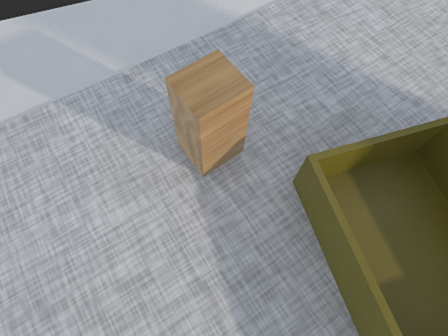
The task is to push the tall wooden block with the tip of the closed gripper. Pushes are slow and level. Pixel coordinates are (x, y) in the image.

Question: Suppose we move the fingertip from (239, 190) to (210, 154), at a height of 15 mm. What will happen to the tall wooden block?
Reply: It slides, and turns clockwise by about 25° (seen from above).
